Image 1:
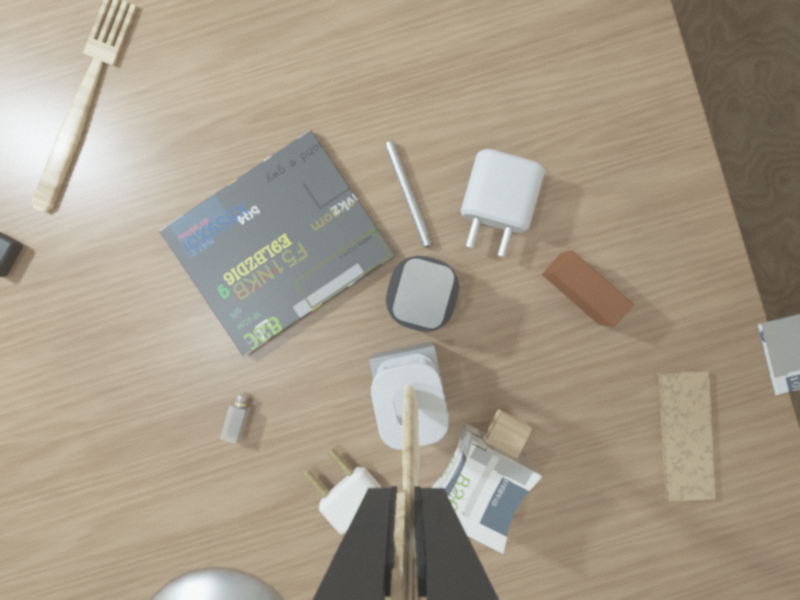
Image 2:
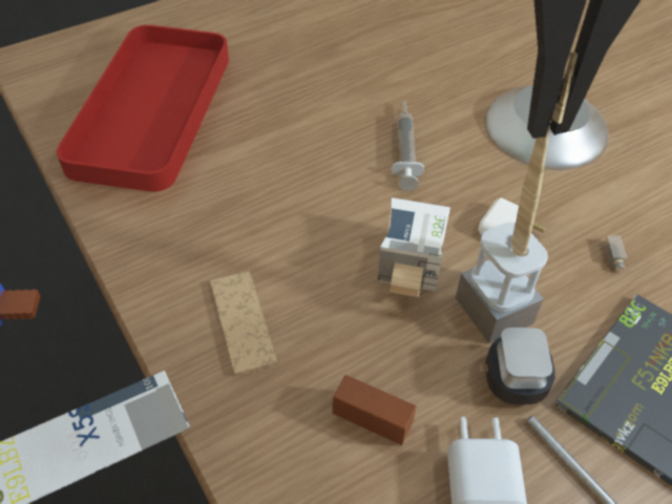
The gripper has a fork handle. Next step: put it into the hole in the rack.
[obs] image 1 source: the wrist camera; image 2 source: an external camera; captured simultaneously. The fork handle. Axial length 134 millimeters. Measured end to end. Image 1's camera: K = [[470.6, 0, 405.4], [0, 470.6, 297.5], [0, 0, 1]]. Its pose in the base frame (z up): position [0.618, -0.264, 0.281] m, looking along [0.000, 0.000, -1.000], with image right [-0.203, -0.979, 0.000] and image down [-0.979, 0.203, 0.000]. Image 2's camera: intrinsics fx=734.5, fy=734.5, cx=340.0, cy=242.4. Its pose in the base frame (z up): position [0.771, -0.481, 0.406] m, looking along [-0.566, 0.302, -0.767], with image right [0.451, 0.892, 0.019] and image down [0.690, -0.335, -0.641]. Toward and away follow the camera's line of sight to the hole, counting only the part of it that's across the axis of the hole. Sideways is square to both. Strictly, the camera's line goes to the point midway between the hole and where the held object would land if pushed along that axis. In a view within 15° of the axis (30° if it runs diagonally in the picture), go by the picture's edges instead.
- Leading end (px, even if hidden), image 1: [411, 394]
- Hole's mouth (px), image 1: [405, 408]
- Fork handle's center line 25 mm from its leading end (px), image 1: [411, 416]
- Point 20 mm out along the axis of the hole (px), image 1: [405, 419]
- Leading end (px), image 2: [517, 252]
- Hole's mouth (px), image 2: [516, 245]
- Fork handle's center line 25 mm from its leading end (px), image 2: [524, 220]
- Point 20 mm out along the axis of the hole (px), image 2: [523, 223]
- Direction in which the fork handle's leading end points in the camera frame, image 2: [0.00, 0.74, 0.67]
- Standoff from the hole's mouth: 1 mm
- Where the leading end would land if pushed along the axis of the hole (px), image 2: [517, 254]
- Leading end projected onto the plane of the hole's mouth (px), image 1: [411, 394]
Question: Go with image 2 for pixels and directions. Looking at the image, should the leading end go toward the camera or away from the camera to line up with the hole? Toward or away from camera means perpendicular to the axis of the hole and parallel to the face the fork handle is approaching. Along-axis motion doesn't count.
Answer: Away
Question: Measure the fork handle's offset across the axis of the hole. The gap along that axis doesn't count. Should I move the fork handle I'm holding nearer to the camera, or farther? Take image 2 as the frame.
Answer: I should move it farther.
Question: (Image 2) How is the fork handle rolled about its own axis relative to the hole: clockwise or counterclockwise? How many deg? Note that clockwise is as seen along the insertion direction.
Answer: Counterclockwise, 2 degrees
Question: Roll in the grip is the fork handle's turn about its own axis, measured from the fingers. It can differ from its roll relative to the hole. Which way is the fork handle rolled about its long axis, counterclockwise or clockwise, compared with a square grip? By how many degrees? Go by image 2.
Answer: Counterclockwise, 13 degrees
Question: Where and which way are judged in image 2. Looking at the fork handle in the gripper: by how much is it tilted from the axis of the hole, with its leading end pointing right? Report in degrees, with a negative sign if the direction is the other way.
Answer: 4
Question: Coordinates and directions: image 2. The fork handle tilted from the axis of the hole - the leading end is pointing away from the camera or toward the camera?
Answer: Toward
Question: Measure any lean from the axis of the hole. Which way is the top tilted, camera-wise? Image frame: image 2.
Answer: Away from the camera.
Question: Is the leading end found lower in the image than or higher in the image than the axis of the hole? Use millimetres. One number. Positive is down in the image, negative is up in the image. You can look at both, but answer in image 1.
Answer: -6
